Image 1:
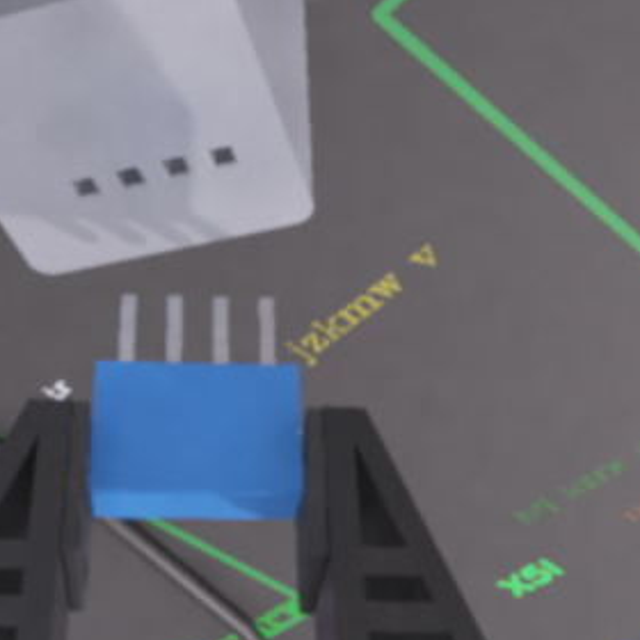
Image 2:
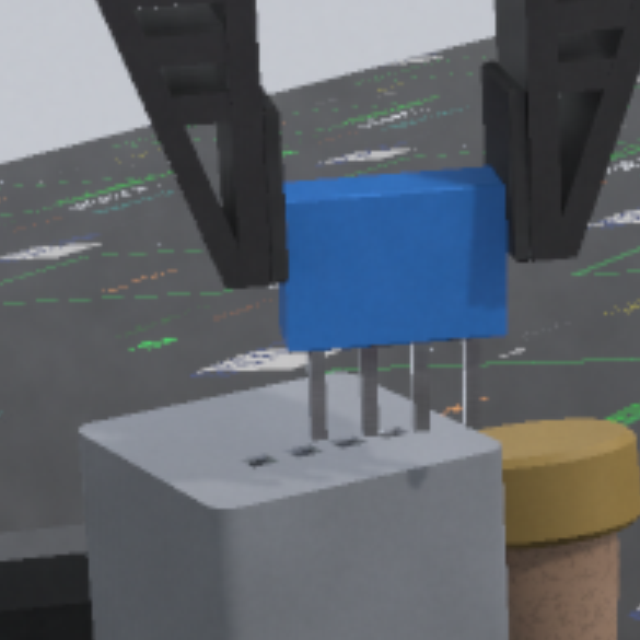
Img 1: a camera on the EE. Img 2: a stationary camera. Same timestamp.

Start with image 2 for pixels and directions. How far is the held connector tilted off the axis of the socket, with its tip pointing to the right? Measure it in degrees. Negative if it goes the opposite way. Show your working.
Tip at (395, 431)
20 mm back along its center line: (390, 237)
If it were straight, that would be at (386, 233)
The difference has a component of 4.2 px to the right
At about 10.43 px/mm, that's 4.2 / 10.43 = 0.4 mm
Its tail end leans asin(0.4 / 20) = 1° that way, so its tip points to the left
So: -1
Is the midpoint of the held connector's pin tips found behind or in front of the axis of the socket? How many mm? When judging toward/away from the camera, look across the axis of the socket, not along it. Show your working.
Image 2: tip at (395, 431), socket at (325, 446)
Image 1: tip at (197, 300), socket at (152, 173)
Let g be the gap along the axis, d the offset away from image 2's camera, and s the offset to the right in image 2
s ≈ 7.1 mm
In image 2 it looks 1.1 mm out along the axis: 0.95 g + 0.31 d = 1.1
In image 1 it looks 13.5 mm out along the axis: 0.71 g - 0.7 d + 0.07 s = 13.5
Solving: g = 5.4 mm, d = -13.1 mm
So: In front, 13.1 mm
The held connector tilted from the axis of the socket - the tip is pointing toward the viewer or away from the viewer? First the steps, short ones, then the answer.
If it were straight, the held connector would be seen about 72° from end-on
It's seen about 69° from end-on
Its tail end leans 72 - 69 = 3° toward the viewer, so its tip points away from the viewer
So: Away
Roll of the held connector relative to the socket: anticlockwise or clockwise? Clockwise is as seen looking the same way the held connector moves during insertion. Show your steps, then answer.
Across its tip, its midline runs from (311, 438) to (480, 424)
Matched to the socket, that would run from (320, 448) to (469, 414)
So it's rolled about 20° clockwise
So: Clockwise
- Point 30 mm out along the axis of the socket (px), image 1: (140, 411)
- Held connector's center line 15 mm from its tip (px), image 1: (196, 416)
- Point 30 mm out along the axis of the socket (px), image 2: (310, 160)
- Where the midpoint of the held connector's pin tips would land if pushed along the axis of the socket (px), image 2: (398, 483)
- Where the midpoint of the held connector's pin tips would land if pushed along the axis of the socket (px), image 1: (198, 263)
